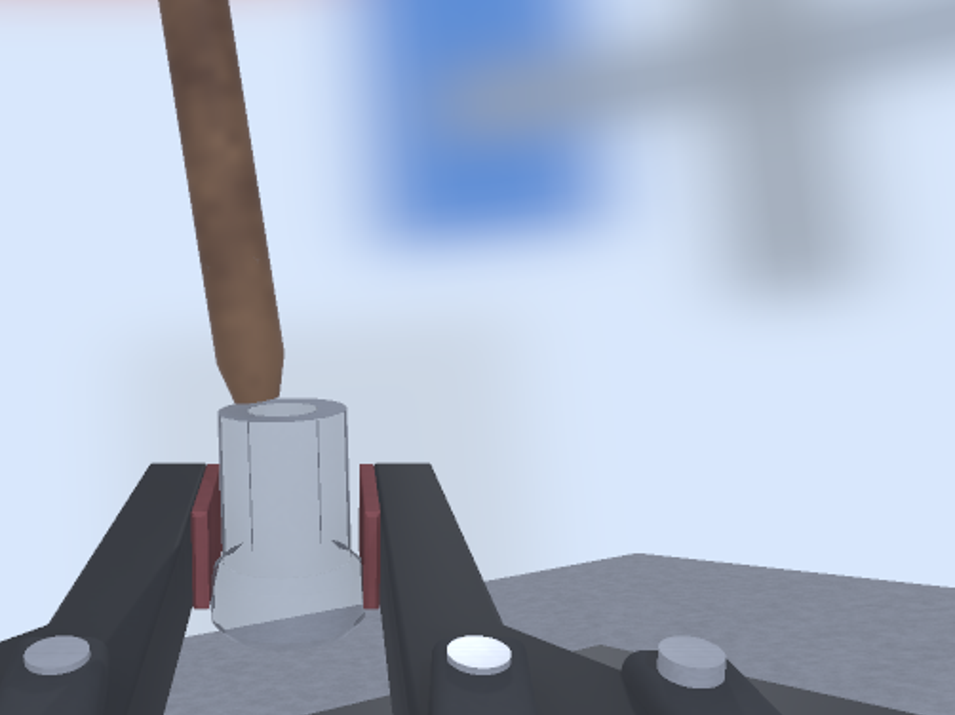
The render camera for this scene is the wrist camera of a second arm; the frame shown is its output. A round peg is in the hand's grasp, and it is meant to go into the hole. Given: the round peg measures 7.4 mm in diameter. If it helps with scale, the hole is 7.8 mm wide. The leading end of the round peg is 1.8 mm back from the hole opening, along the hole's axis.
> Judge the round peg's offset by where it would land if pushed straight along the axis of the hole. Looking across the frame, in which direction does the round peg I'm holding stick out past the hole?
To the left.

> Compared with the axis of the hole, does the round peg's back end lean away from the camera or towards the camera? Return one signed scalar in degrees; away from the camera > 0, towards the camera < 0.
2

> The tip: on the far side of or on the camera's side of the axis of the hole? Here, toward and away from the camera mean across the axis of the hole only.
Camera's side

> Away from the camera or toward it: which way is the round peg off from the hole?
toward
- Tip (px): [257, 399]
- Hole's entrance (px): [282, 409]
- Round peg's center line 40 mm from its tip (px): [197, 27]
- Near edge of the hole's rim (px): [283, 416]
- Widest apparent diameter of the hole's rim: 70 px
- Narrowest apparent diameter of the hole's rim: 13 px
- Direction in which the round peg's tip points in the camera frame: [0.16, 0.99, 0.03]
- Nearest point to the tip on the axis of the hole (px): [281, 393]
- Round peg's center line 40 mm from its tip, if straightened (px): [244, 20]
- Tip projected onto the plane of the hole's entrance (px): [257, 415]
